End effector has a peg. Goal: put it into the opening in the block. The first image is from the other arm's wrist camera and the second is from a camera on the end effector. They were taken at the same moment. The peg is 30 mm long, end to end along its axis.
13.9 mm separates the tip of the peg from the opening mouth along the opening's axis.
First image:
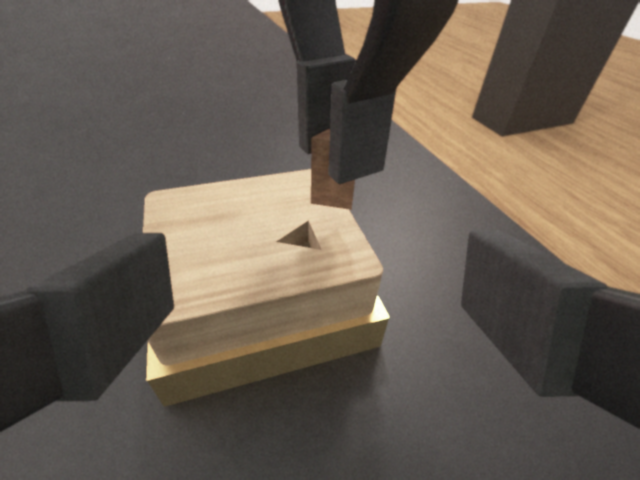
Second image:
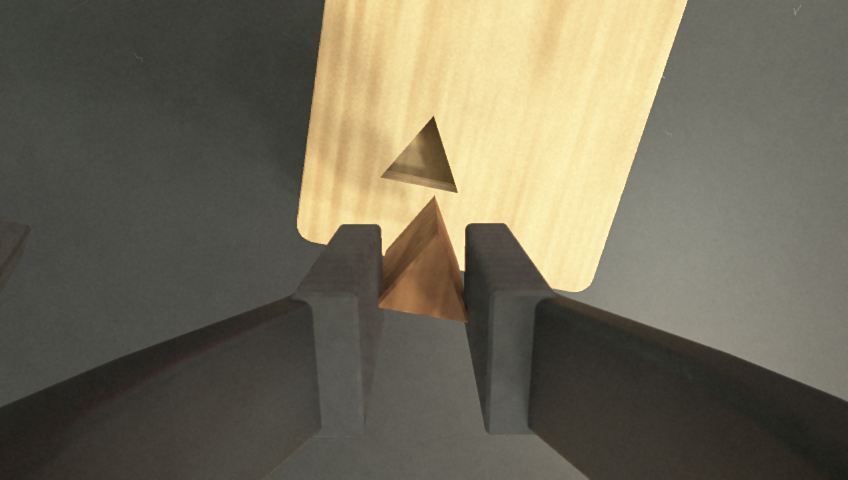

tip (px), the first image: [332, 200]
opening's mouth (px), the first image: [302, 236]
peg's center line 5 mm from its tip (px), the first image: [333, 190]
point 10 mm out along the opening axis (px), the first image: [301, 218]
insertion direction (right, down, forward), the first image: [-0.03, 0.73, 0.68]
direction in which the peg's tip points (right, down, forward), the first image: [-0.03, 0.73, 0.68]
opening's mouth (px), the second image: [424, 162]
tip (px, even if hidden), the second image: [426, 236]
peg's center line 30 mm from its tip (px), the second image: [427, 289]
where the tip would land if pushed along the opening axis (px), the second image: [426, 220]
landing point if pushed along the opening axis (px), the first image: [331, 225]
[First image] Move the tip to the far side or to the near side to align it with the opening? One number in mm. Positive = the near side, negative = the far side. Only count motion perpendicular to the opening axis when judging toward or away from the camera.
8
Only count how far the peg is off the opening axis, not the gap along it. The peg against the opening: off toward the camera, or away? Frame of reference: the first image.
away
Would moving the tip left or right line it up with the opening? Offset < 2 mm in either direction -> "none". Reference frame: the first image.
left
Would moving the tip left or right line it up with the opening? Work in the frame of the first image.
left
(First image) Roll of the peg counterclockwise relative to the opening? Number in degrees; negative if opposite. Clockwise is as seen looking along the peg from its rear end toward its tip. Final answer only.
1
